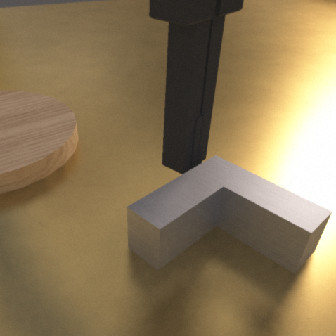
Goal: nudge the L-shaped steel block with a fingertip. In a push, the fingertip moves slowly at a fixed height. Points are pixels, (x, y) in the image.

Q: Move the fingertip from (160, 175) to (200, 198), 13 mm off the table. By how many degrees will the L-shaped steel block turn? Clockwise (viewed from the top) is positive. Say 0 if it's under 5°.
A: 0
